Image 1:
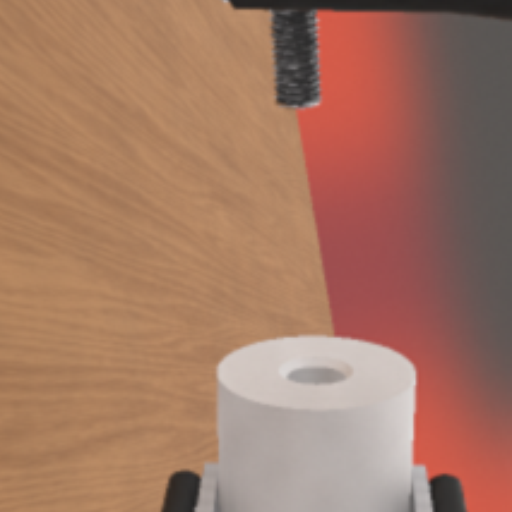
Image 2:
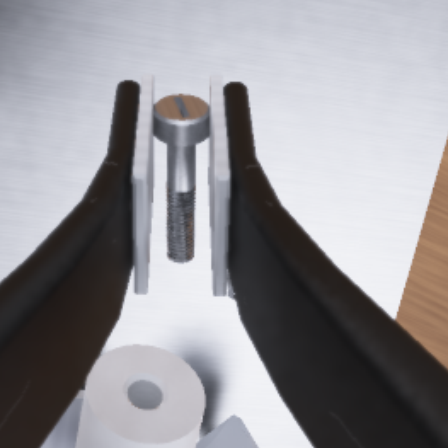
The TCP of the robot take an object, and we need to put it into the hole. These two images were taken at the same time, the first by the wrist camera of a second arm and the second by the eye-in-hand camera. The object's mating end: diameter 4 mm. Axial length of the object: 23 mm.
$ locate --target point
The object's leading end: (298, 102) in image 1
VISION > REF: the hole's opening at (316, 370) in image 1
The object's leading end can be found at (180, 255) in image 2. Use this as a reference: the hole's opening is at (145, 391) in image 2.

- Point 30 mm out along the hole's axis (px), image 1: (320, 24)
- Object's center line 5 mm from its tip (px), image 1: (295, 42)
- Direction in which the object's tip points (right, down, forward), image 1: [0.05, 0.87, 0.49]
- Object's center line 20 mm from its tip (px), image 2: (181, 129)
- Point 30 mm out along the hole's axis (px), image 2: (179, 225)
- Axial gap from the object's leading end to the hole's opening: 23 mm
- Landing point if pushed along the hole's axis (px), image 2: (154, 380)
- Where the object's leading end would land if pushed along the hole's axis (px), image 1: (296, 363)
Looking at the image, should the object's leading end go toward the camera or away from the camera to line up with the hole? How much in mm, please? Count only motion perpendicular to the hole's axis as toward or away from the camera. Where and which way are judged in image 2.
Toward, 2 mm
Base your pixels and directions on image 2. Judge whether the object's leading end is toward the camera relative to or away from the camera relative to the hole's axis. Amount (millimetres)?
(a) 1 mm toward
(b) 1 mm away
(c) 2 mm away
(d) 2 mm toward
c
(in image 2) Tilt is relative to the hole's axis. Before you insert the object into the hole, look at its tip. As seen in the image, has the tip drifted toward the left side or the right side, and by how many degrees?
The right side, 9.1 degrees
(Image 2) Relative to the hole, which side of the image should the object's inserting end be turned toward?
Left
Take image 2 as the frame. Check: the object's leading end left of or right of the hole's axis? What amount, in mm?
Right, 1 mm
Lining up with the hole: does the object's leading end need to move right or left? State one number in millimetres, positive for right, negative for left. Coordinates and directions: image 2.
-1
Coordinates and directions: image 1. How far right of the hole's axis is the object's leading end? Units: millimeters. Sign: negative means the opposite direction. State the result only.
-2
